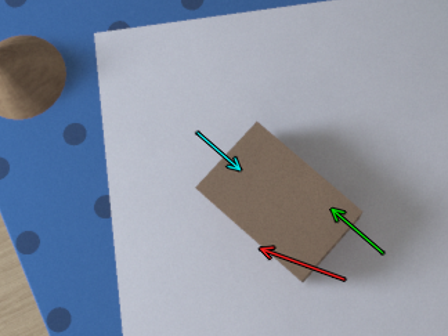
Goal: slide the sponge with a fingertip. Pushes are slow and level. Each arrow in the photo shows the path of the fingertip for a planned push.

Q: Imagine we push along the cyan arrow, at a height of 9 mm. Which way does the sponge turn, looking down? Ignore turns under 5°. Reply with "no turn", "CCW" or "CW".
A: no turn
